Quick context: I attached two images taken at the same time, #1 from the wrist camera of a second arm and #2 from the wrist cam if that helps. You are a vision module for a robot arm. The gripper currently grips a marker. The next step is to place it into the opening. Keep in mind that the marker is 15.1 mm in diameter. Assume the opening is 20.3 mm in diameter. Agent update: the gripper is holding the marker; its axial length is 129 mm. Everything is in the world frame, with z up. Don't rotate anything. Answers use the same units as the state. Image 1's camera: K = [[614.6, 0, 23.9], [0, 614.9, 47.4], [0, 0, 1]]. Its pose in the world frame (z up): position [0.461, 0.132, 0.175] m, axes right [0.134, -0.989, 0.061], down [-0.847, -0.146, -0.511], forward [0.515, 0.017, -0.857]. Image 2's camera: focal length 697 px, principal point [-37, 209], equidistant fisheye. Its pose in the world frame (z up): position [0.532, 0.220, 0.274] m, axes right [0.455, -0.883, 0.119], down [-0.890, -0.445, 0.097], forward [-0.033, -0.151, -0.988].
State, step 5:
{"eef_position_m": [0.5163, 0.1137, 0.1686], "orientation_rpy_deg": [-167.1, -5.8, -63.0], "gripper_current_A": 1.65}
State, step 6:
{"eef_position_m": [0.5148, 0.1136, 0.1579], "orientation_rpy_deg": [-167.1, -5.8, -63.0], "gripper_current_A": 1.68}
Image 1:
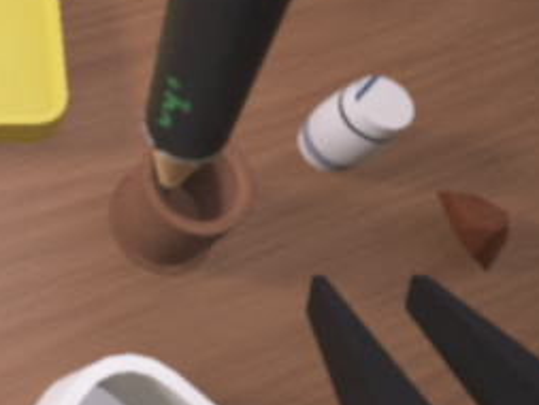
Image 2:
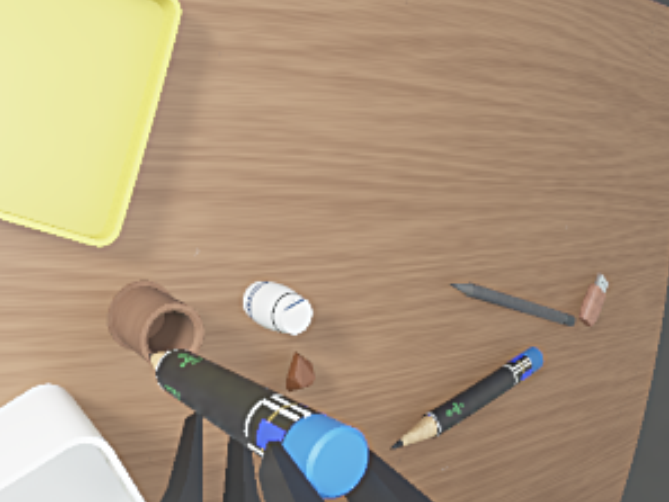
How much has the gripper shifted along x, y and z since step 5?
[-0.0015, -0.0001, -0.0107]
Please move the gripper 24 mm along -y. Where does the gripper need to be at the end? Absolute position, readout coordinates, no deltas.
[0.5148, 0.0896, 0.1579]
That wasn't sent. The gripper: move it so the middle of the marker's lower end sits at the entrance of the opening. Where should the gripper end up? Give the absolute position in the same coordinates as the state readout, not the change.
[0.5236, 0.1027, 0.1468]
